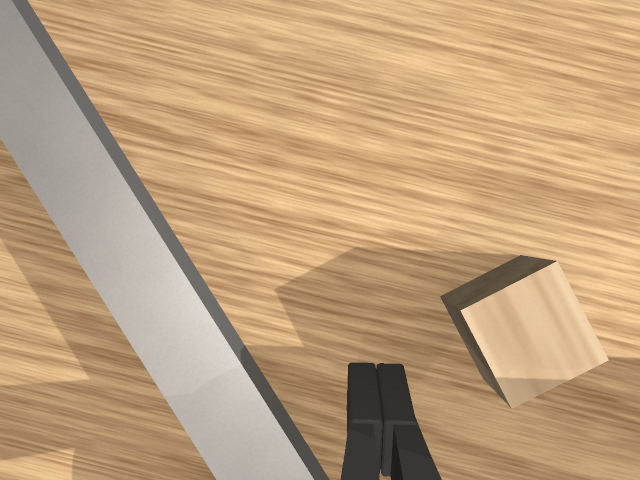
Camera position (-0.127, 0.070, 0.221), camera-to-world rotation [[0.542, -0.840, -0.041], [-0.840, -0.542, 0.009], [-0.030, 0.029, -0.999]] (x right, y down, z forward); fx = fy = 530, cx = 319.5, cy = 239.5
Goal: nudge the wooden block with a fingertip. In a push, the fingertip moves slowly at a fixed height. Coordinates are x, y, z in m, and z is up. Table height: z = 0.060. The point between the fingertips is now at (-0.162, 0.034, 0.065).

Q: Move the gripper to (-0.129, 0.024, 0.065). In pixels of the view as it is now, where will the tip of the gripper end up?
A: (463, 312)

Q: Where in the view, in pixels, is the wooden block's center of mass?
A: (516, 325)

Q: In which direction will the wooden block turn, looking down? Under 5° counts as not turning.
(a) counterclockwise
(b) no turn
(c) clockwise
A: c
